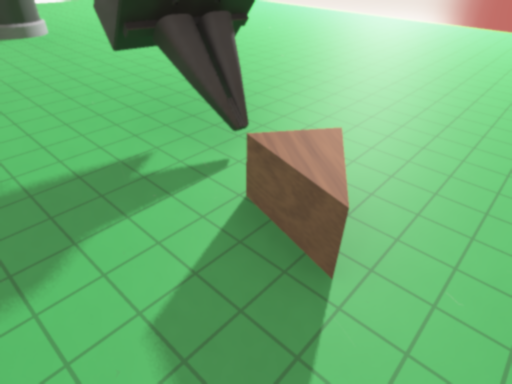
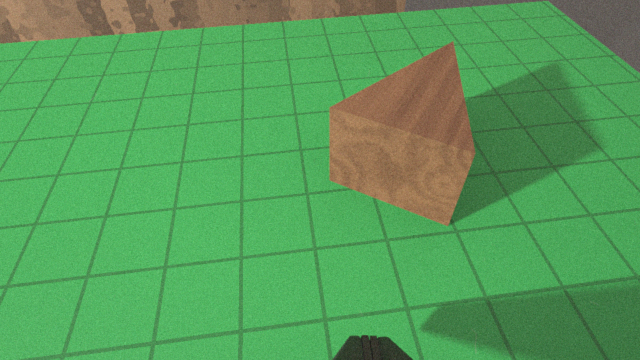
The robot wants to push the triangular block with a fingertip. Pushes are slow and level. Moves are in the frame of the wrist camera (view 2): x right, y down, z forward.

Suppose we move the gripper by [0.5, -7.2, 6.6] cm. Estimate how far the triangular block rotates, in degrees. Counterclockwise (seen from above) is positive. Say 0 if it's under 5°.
-38
